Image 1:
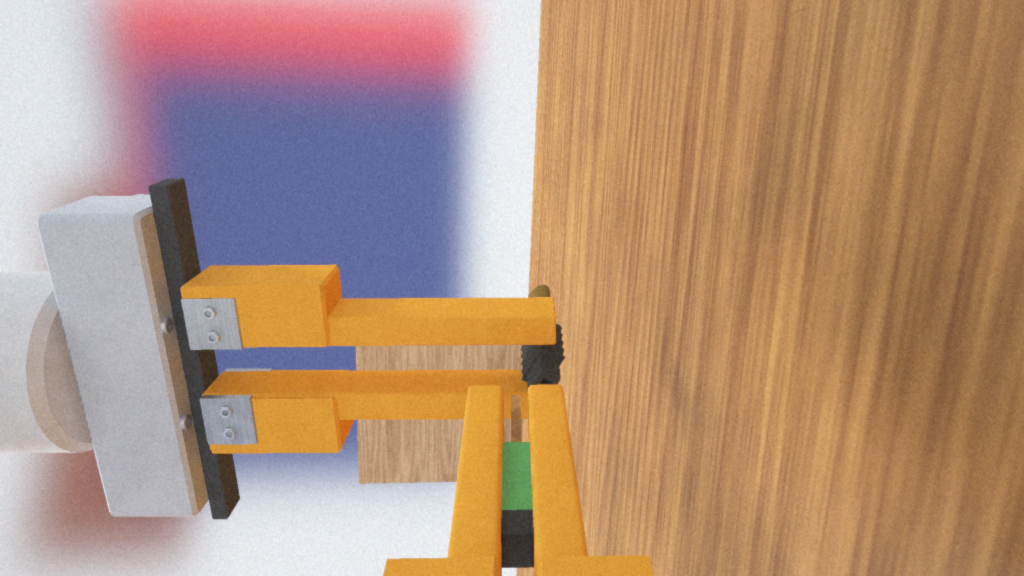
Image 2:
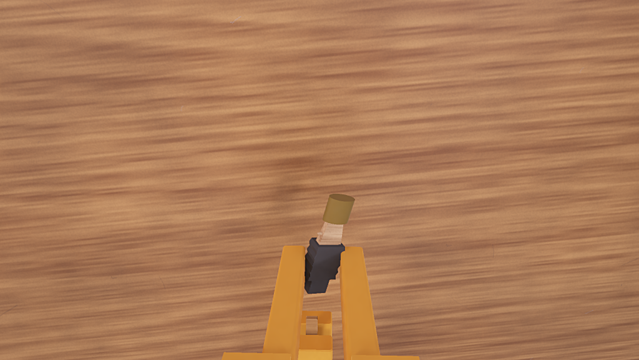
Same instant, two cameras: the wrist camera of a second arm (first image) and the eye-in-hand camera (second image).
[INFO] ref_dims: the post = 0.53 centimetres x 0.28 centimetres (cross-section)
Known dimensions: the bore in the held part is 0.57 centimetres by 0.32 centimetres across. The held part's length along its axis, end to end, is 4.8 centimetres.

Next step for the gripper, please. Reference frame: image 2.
Swing the held part's tail end 14° left, pivoting on its leading end. Twist it 26° clockwise, as seen from its tail end. Move the held part 0.8 mm left and 9.0 mm towards the camera. Then slide it straight on.

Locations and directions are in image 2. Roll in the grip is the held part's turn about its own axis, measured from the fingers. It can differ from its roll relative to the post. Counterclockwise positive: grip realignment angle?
-26°
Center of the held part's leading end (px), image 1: (544, 386)
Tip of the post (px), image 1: (515, 402)
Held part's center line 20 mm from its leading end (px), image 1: (541, 345)
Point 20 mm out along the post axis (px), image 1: (515, 371)
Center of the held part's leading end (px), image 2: (313, 289)
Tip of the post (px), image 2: (311, 317)
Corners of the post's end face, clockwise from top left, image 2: (306, 315), (317, 315), (317, 319), (305, 319)
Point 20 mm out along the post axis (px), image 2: (312, 279)
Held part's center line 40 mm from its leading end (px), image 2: (337, 214)
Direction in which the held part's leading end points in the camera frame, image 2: [-0.26, 0.91, 0.33]
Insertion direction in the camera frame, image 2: [-0.01, 0.94, 0.34]
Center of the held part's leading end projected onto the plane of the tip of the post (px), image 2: (313, 305)
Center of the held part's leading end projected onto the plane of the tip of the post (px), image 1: (545, 400)

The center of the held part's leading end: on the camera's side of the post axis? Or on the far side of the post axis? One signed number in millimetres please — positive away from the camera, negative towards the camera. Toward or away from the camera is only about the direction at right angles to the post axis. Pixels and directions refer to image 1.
-0.1

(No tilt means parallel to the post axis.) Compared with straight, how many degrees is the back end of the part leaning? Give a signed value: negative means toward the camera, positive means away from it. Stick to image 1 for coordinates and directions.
-14°
